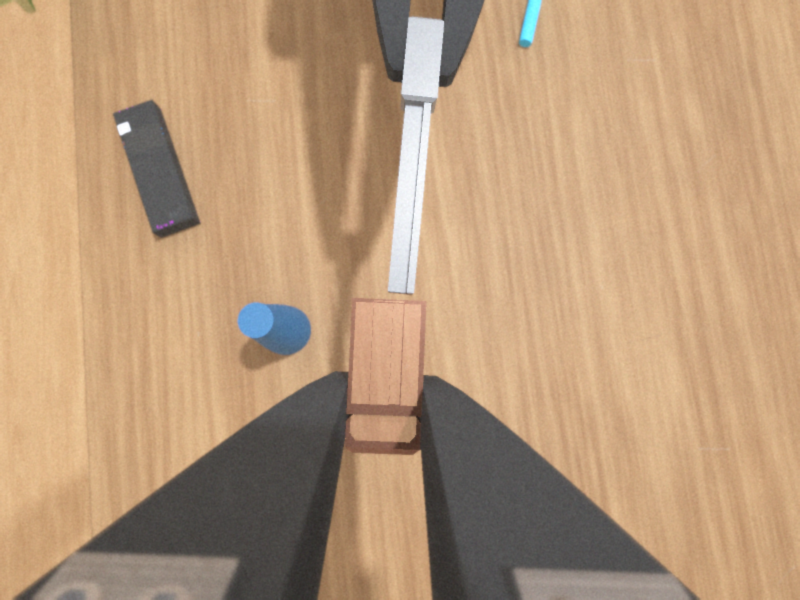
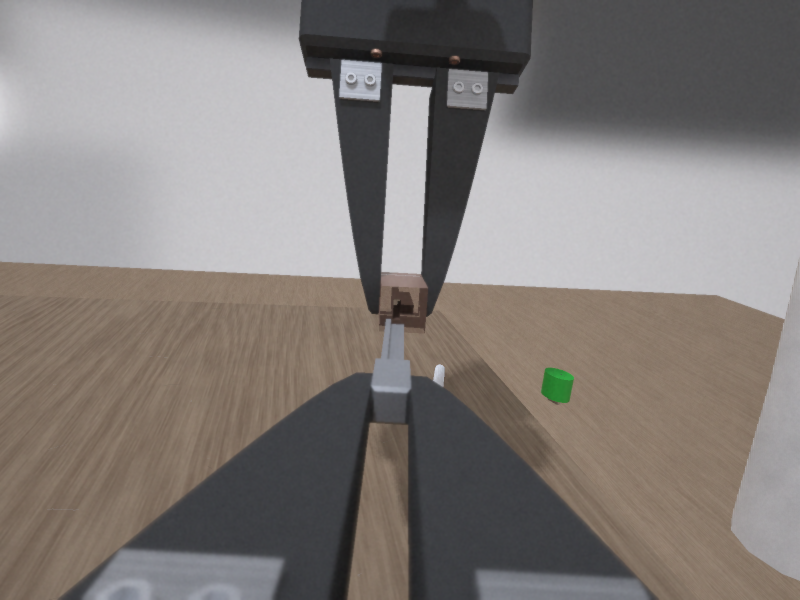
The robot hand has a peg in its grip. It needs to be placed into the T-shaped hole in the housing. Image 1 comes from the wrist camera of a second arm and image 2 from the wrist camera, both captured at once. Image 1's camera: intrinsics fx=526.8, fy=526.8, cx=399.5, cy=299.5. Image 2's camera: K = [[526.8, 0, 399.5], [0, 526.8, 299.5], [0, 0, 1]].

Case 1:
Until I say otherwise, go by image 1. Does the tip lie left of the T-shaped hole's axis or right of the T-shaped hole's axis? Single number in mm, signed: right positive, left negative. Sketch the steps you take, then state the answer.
Tip at (400, 293), T-shaped hole at (389, 301)
Gap along the axis ≈ 2.7 mm
Pushed straight in, it lands at (400, 303)
Its miss has a component of 11.0 px right
Scale that way ≈ 3.68 px/mm
Offset = 11.0 / 3.68 = 3.0 mm
Final answer: +3.0
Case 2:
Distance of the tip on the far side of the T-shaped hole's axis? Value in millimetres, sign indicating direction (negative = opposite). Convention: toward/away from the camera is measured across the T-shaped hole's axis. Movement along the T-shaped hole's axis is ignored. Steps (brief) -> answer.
Image 1: tip at (400, 293), T-shaped hole at (389, 301)
Image 2: tip at (394, 328), T-shaped hole at (403, 309)
Let g be the gap along the axis, d the offset away from image 1's camera, and s the offset to the right in image 1
s ≈ 3.0 mm
In image 1 it looks 2.3 mm out along the axis: 1.0 g - 0.06 d = 2.3
In image 2 it looks 6.2 mm out along the axis: 0.23 g + 0.93 d - 0.28 s = 6.2
Solving: g = 2.7 mm, d = 6.9 mm
Final answer: +6.9
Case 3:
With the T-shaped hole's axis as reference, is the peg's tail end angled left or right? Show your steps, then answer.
Tip at (400, 293)
50 mm back along its center line: (416, 119)
If it were straight, that would be at (408, 118)
The difference has a component of 8.7 px right
At about 3.52 px/mm, that's 8.7 / 3.52 = 2.5 mm
Its tail end leans asin(2.5 / 50) = 3° that way, so its tip points left
Final answer: Right
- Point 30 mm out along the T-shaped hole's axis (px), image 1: (394, 190)
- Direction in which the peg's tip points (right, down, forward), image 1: [-0.09, 0.99, -0.06]
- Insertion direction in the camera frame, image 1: [-0.04, 1.00, -0.06]
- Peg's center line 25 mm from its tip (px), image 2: (393, 346)
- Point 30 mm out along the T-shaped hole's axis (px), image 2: (407, 329)
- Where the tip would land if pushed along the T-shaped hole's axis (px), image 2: (394, 326)
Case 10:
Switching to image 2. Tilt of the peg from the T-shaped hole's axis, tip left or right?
Right
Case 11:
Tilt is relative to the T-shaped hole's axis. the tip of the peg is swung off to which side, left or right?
right
